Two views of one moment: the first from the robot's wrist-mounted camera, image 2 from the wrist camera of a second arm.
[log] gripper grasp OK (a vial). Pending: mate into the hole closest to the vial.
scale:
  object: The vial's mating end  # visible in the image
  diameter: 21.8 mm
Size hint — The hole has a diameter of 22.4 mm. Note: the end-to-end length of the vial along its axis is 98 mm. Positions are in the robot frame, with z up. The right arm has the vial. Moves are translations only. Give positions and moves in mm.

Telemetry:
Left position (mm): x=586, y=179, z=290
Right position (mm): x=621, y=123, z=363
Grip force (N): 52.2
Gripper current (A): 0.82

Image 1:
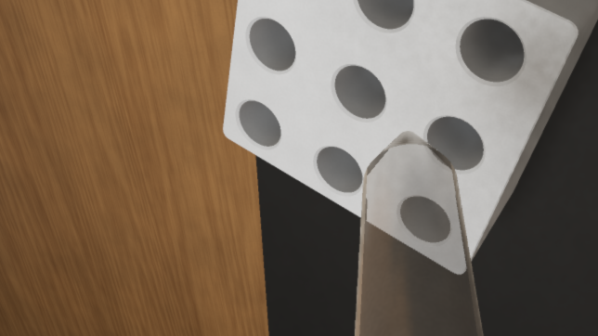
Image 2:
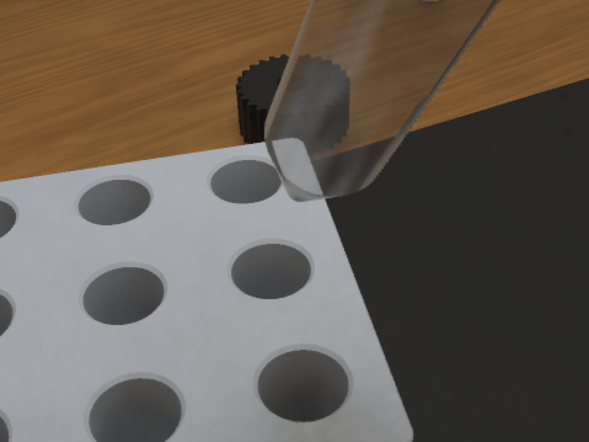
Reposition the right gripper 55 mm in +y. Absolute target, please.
x=621, y=178, z=363
